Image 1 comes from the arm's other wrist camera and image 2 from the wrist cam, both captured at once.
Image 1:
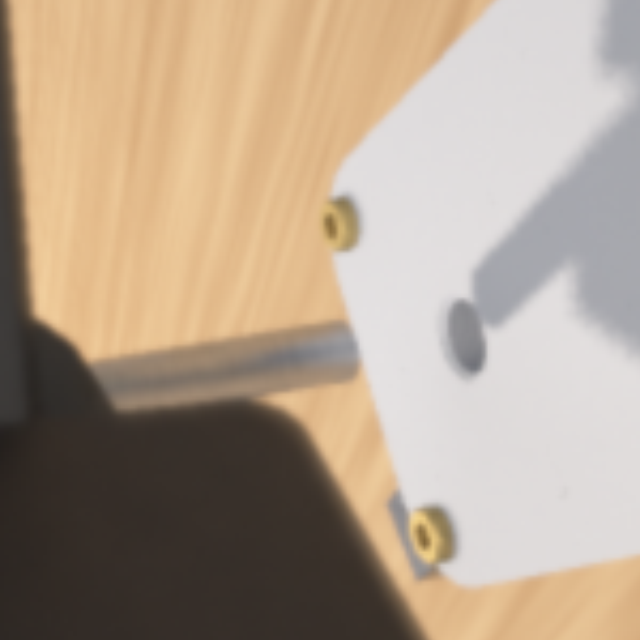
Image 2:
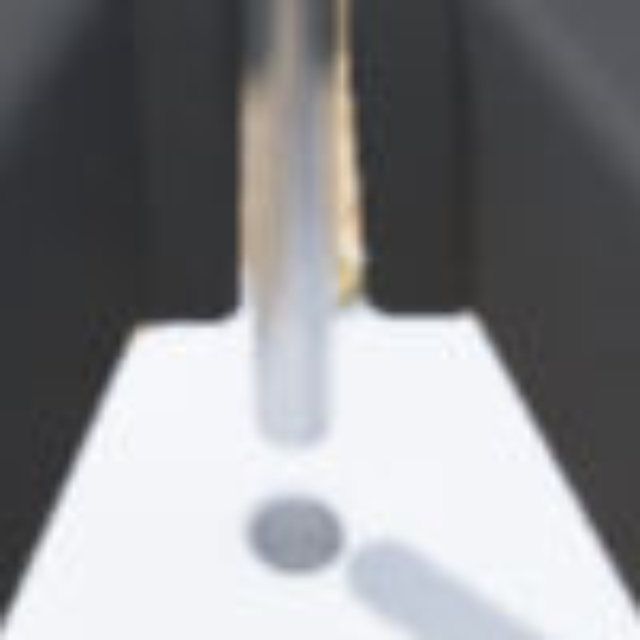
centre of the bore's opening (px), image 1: (461, 337)
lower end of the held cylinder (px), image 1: (345, 350)
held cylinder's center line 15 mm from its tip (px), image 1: (180, 377)
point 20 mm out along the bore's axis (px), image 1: (241, 378)
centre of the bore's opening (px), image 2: (298, 529)
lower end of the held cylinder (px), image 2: (294, 416)
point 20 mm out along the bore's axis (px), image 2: (288, 327)
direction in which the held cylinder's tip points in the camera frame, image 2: [0.04, 0.81, 0.58]
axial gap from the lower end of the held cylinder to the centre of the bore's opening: 9.9 mm
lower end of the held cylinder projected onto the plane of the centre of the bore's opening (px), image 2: (298, 511)
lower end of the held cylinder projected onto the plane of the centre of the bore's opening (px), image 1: (452, 330)
